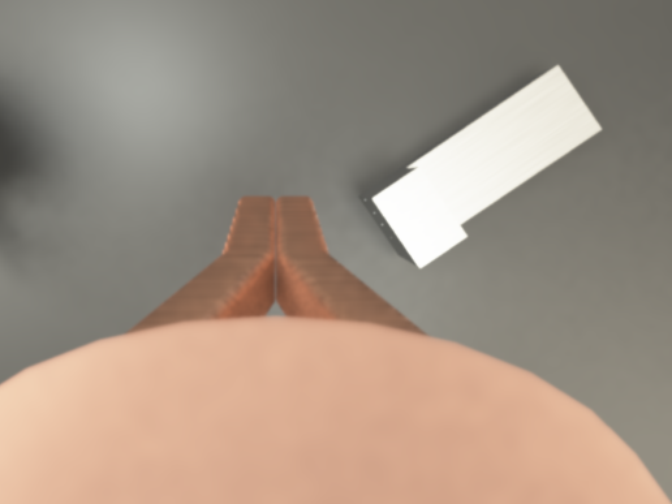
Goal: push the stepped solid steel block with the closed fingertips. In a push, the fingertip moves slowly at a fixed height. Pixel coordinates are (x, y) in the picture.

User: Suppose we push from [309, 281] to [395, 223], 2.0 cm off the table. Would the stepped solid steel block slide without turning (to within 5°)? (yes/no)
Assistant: yes
